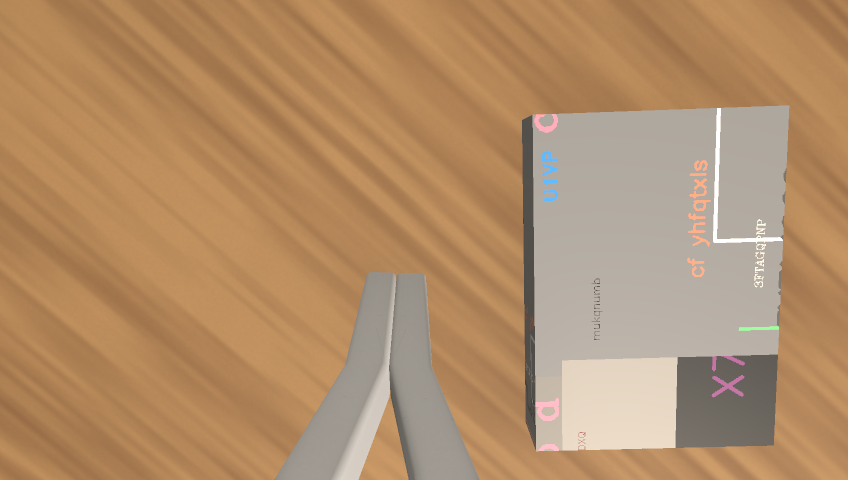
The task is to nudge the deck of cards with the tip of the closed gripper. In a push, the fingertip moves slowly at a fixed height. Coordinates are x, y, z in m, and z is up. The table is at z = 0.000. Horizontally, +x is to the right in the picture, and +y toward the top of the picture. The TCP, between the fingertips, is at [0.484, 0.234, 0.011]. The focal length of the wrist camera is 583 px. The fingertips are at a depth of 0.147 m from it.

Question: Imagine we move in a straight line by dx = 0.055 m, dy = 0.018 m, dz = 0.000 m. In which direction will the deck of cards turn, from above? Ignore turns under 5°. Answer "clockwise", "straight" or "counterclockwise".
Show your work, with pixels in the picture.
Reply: The push goes from [396, 292] to [619, 220].
In the picture, it goes mostly right.
The center of mass is at [644, 278]. Projected to the push's height, it's at [648, 281].
The push's line passes above the center of mass.
Pushing right, above the center of mass, turns it clockwise.
Answer: clockwise

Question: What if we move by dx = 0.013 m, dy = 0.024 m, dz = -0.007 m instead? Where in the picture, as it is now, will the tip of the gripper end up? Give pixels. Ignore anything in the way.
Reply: [450, 197]

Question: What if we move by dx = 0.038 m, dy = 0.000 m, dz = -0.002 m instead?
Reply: [544, 291]

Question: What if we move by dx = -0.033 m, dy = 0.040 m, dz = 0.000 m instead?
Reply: [261, 130]
